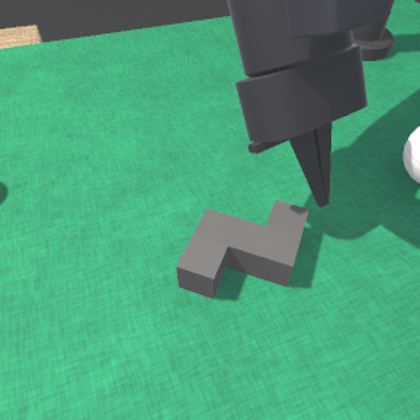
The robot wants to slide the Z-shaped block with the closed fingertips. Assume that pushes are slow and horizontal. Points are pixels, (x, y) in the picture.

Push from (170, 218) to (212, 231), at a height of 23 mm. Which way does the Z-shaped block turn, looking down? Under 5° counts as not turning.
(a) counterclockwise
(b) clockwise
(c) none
c
